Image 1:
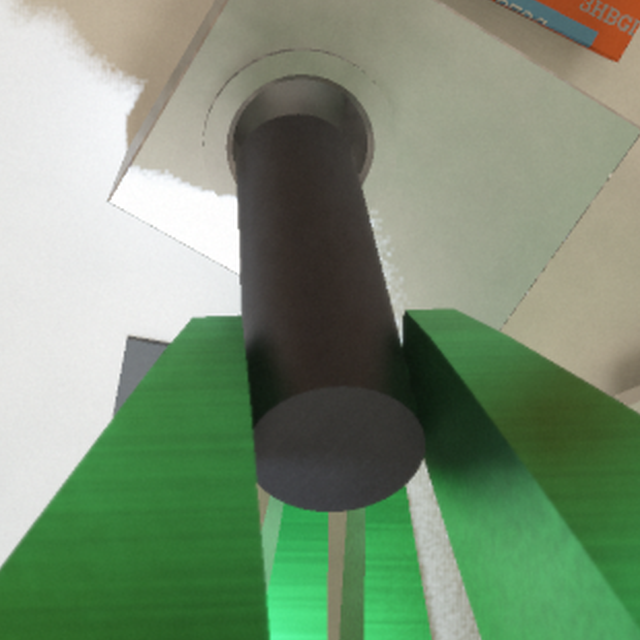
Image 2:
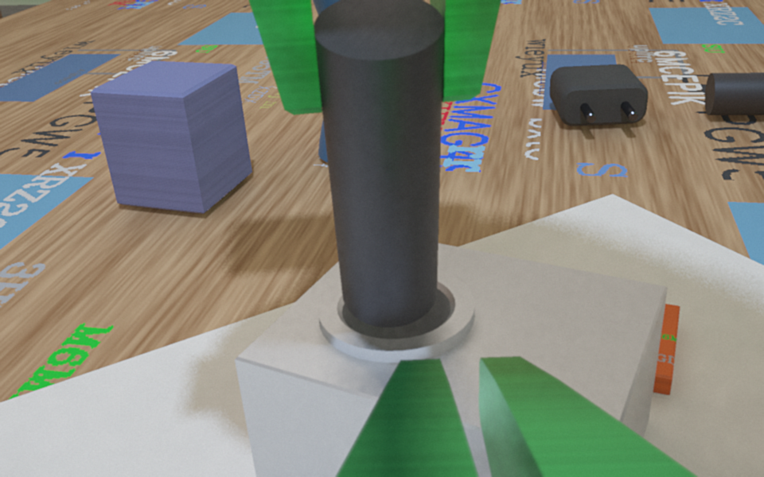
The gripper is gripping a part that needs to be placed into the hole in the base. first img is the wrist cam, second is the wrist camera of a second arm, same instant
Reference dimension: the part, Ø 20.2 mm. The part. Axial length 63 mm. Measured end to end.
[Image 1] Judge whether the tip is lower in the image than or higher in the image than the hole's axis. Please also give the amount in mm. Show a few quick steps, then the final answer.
Tip at (295, 166), hole at (300, 148)
Gap along the axis ≈ 5.0 mm
Pushed straight in, it lands at (292, 159)
Its miss has a component of 11.7 px down in the image
Scale that way ≈ 5.57 px/mm
Offset = 11.7 / 5.57 = 2.1 mm
So: 2.1 mm lower
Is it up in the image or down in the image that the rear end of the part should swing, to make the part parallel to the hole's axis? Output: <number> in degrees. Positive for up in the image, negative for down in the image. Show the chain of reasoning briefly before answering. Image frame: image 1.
Tip at (295, 166)
50 mm back along its center line: (324, 373)
If it were straight, that would be at (329, 270)
The difference has a component of 110.8 px down in the image
At about 7.65 px/mm, that's 110.8 / 7.65 = 14.5 mm
Its rear end leans asin(14.5 / 50) = 17° that way, so its tip points up in the image
So: 17
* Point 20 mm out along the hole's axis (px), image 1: (311, 177)
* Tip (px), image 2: (389, 290)
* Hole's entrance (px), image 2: (396, 304)
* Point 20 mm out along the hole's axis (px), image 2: (391, 222)
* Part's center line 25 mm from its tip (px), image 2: (385, 203)
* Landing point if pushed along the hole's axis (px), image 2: (390, 309)
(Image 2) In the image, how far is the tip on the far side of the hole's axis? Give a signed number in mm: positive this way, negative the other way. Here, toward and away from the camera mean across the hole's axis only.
-2.2
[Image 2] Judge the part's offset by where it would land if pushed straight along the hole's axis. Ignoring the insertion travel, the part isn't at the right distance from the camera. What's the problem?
It's too close to the camera.
